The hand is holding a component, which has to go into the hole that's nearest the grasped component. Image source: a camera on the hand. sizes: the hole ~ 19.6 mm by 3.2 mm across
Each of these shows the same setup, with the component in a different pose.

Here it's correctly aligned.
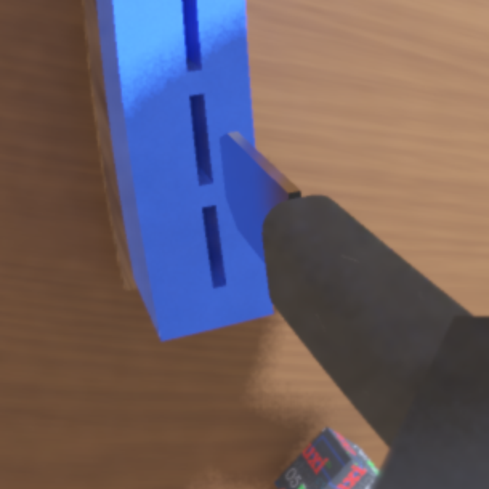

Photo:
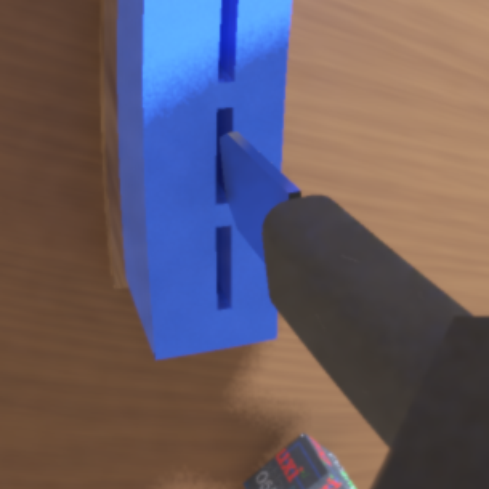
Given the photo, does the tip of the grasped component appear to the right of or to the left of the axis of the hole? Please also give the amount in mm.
0 mm
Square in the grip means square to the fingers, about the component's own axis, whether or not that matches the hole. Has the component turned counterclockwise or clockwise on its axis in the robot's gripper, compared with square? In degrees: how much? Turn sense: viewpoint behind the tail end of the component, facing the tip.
0°
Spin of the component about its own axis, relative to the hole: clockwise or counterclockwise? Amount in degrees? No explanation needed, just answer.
Counterclockwise, 5°
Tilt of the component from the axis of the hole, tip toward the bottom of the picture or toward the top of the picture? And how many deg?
Down, 6°
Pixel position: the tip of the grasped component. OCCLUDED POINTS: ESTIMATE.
[224, 167]
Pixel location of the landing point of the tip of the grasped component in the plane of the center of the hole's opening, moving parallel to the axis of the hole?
[223, 165]
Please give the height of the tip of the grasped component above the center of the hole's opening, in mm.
1 mm

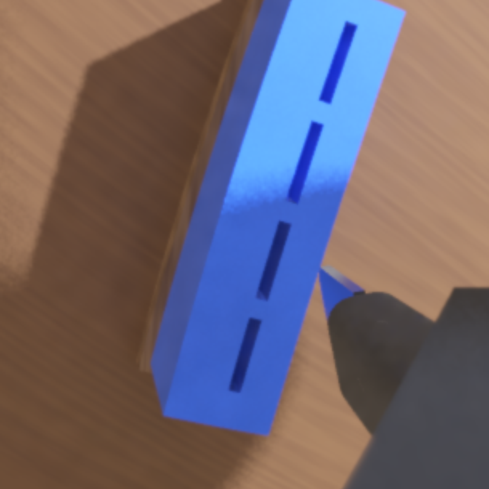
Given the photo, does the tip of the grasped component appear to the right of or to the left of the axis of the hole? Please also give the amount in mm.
Right, 4 mm
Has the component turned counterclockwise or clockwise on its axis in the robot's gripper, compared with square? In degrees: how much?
Counterclockwise, 2°
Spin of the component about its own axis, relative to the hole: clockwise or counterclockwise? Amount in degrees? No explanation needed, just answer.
Counterclockwise, 26°
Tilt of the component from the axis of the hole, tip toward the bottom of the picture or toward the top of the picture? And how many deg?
Down, 9°
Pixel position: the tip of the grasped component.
[326, 305]
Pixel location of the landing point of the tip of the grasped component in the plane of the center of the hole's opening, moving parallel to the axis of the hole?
[288, 264]
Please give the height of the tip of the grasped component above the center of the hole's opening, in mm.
30 mm

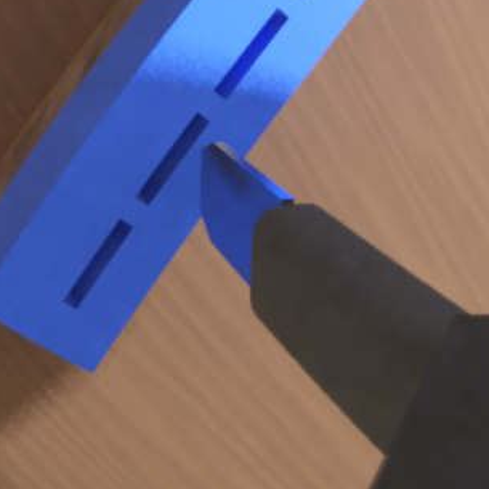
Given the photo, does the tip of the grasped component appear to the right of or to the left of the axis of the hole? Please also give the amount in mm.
Right, 5 mm
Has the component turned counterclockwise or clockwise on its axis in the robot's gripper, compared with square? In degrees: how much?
Clockwise, 9°
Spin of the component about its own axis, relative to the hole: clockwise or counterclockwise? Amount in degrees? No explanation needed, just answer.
Counterclockwise, 36°
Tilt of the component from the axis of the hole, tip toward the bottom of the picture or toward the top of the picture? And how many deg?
Up, 1°
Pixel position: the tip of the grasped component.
[202, 179]
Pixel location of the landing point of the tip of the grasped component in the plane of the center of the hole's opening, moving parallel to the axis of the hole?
[200, 176]
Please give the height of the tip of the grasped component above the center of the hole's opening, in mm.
2 mm

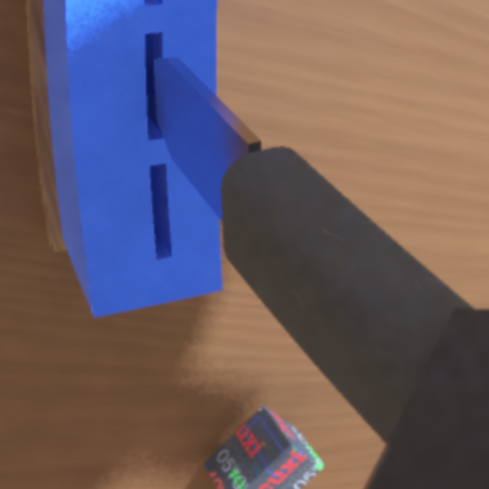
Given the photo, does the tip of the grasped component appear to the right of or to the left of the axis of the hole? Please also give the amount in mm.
0 mm
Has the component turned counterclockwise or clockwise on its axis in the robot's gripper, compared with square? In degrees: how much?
Counterclockwise, 1°
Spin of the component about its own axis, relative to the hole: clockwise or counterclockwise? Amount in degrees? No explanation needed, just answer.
Counterclockwise, 3°
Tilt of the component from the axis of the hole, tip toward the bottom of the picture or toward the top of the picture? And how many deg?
Up, 6°
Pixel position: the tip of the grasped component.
[157, 90]
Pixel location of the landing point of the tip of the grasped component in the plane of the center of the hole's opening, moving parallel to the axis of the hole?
[155, 87]
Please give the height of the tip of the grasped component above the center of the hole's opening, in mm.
2 mm
